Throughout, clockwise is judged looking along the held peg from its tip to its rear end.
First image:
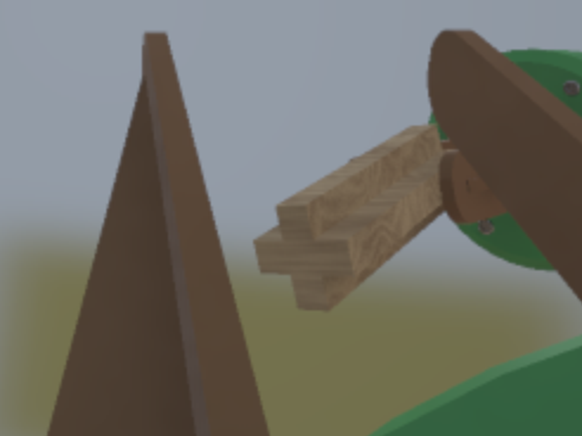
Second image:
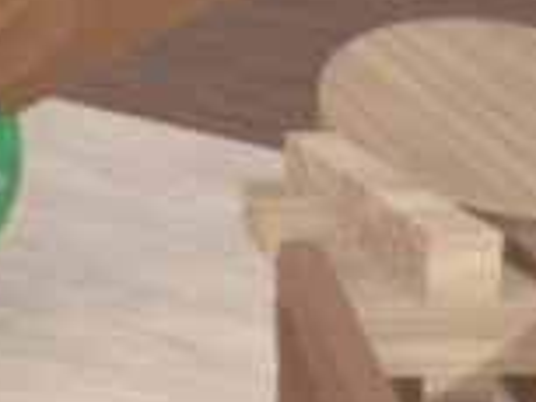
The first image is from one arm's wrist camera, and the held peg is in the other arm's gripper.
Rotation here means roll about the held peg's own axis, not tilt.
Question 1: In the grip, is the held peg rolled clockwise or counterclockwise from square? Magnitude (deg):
0°
